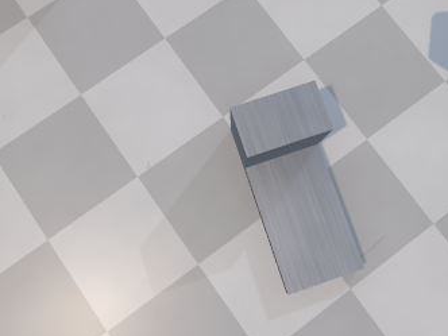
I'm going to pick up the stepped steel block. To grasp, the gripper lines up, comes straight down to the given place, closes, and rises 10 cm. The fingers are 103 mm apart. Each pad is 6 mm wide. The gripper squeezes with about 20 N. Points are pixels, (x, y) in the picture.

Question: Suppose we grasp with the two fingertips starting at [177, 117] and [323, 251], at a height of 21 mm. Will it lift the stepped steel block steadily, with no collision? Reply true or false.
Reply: false
